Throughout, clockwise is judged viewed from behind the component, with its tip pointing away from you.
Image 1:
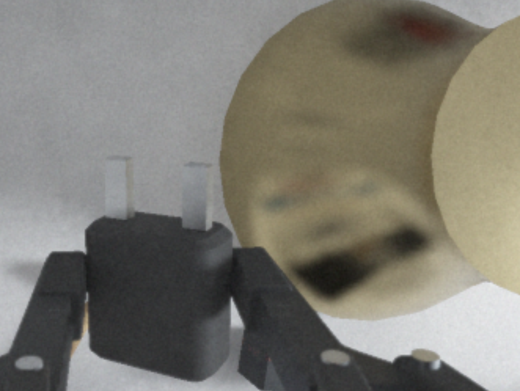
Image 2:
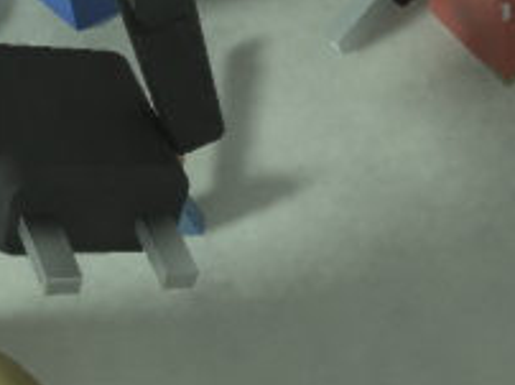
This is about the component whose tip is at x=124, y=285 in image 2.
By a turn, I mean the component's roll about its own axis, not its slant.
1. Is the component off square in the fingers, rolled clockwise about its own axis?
No
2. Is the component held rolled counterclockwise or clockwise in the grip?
Counterclockwise
